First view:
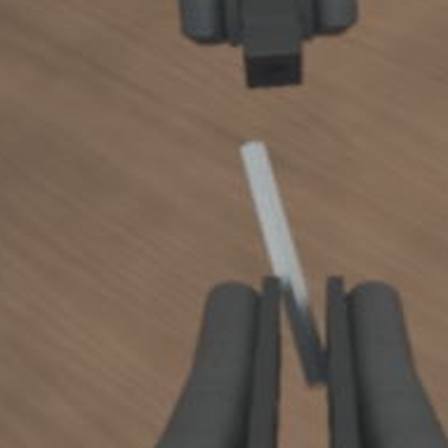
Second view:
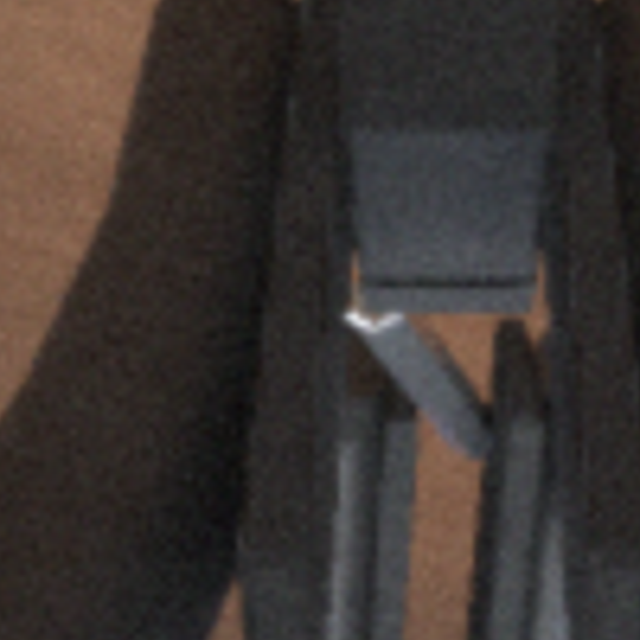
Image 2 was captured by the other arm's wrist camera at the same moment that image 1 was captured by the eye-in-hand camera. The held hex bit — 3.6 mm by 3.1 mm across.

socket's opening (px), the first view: [274, 71]
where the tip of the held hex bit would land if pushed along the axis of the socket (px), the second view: [367, 231]
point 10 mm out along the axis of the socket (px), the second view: [448, 287]
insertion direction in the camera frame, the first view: [-0.10, -0.84, 0.53]
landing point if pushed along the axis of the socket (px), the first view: [246, 73]
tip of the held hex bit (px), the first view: [251, 147]
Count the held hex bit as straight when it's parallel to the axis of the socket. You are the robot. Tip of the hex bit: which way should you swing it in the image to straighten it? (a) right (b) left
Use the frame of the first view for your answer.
a
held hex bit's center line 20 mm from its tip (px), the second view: [440, 388]
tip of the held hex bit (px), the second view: [374, 298]
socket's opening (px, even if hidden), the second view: [448, 230]
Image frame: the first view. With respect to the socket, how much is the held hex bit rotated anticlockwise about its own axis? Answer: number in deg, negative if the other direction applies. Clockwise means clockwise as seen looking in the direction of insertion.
0.0
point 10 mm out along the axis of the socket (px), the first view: [279, 132]
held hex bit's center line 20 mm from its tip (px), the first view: [290, 282]
